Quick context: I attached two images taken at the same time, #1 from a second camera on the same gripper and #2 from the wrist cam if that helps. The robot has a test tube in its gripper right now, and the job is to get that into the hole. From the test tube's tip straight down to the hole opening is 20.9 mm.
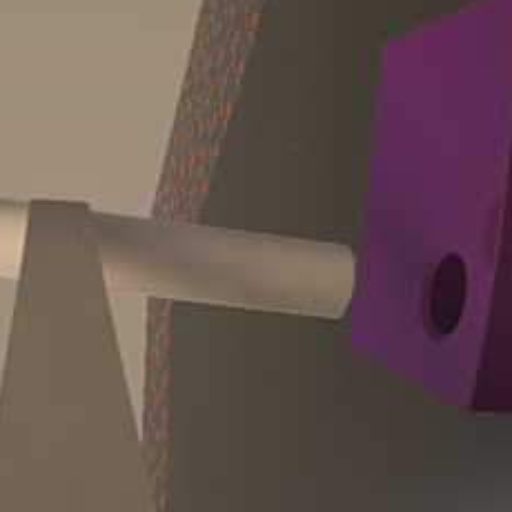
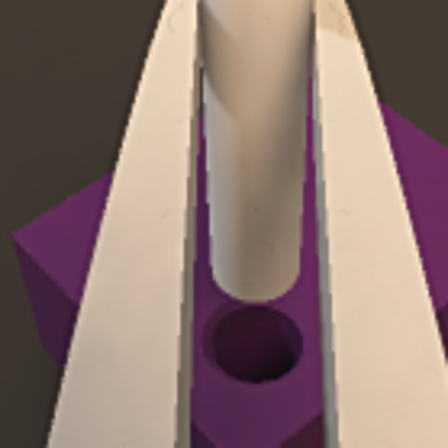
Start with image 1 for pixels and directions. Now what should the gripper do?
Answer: It's lined up and straight, so guide it straight in.
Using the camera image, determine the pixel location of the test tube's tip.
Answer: (344, 282)
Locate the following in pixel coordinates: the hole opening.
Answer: (442, 292)
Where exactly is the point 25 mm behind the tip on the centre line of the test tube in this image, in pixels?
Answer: (214, 265)
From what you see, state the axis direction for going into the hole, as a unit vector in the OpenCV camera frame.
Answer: [0.99, 0.13, 0.01]
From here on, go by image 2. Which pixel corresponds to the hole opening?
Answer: (256, 339)
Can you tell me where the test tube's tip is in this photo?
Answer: (255, 269)
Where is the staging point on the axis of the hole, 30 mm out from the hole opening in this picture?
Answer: (256, 232)
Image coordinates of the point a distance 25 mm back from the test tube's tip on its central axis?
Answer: (255, 164)
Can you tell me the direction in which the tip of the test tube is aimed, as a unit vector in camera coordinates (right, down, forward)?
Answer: [-0.01, 0.77, 0.64]
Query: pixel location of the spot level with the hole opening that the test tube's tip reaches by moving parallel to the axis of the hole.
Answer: (256, 340)
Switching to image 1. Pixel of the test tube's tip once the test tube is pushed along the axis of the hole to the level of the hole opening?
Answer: (442, 294)
